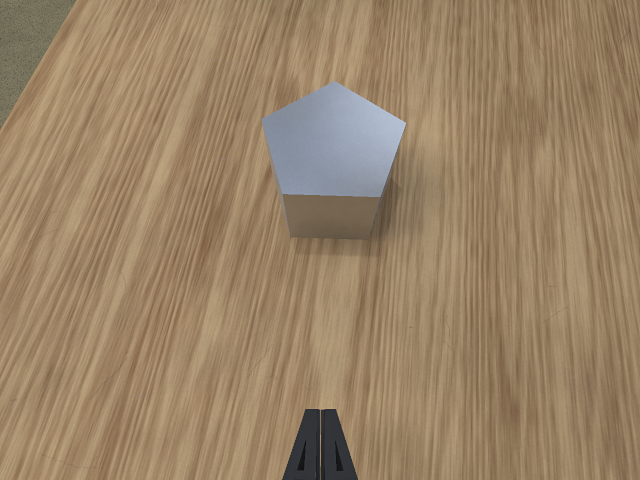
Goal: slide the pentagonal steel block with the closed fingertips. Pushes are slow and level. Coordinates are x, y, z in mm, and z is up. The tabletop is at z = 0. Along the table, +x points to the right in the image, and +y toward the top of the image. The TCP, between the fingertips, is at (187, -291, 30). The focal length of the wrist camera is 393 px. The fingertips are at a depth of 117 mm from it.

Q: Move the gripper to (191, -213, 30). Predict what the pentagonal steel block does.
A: It slides along with almost no turn.

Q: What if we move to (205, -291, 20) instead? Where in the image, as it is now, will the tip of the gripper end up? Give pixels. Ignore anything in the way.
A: (374, 416)

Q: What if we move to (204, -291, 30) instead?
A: (375, 416)

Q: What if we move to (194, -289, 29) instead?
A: (343, 409)

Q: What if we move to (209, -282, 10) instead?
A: (381, 386)
